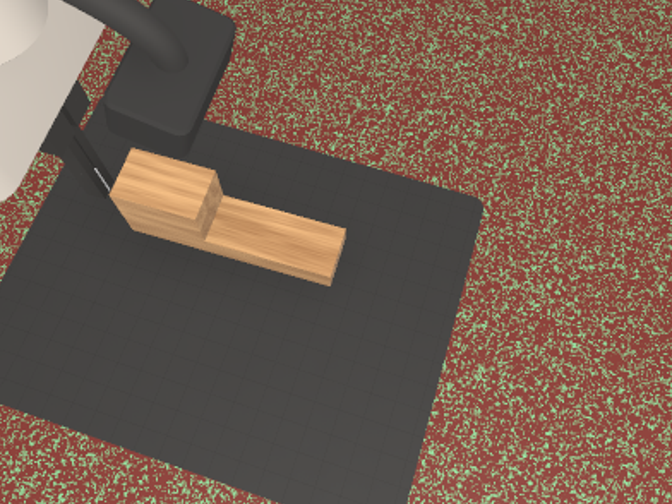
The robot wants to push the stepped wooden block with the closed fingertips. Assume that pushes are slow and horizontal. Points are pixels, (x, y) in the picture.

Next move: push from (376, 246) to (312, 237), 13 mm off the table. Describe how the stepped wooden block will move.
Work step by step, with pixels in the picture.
In the picture, it goes mostly left.
The center of mass is at (209, 215). Projected to the push's height, it's at (210, 219).
The push's line passes through the center of mass.
Pushing left, through the center of mass, slides it with almost no turn.
Answer: It slides along with almost no turn.
